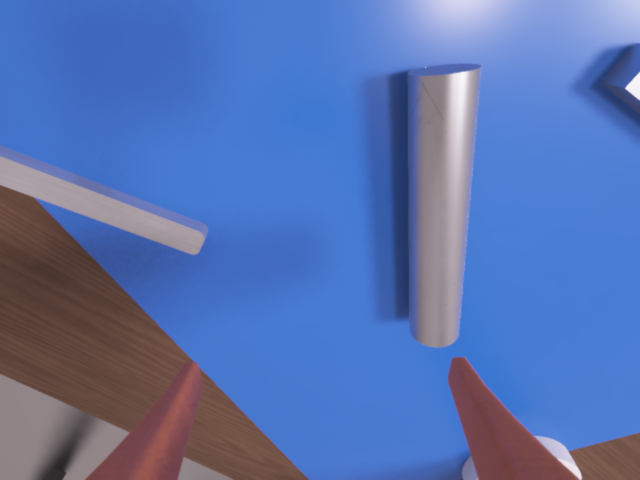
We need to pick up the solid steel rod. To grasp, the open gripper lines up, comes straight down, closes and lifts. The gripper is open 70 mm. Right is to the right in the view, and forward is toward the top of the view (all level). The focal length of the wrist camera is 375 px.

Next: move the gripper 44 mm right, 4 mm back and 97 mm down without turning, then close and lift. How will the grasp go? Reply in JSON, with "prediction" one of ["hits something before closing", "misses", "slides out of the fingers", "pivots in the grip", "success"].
{"prediction": "success"}
